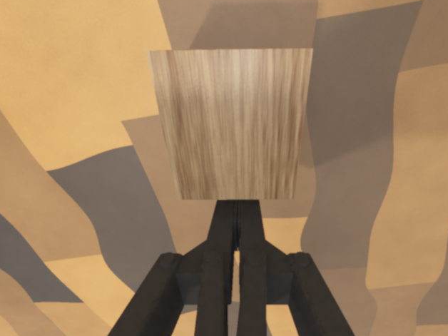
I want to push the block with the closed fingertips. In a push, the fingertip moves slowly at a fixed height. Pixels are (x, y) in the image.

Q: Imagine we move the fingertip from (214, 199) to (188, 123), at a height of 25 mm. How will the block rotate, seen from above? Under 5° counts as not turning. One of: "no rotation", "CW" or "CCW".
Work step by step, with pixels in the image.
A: In the image, it goes mostly up.
The center of mass is at (235, 116).
The push's line passes left of the center of mass.
Pushing up, left of the center of mass, turns it clockwise.
Answer: CW
